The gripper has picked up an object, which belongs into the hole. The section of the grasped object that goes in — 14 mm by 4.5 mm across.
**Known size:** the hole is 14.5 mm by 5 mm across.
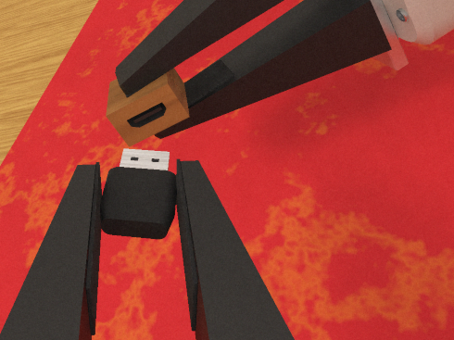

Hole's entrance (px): (147, 116)
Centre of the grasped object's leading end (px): (146, 155)
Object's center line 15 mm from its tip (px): (140, 193)
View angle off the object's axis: 44°
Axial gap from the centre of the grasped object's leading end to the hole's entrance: 23.6 mm
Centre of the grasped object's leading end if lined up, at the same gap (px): (148, 160)
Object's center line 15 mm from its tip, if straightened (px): (147, 190)
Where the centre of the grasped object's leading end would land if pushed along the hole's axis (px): (145, 112)
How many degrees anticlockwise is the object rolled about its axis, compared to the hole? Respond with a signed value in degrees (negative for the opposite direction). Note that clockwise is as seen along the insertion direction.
-30
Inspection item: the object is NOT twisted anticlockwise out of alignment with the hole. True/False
True
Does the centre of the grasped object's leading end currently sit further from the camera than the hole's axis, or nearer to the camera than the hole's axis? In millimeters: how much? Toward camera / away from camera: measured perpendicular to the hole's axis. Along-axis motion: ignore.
Nearer, 1.9 mm
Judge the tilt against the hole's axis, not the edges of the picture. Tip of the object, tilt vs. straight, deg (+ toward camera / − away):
5°
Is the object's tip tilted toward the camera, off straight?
Yes.
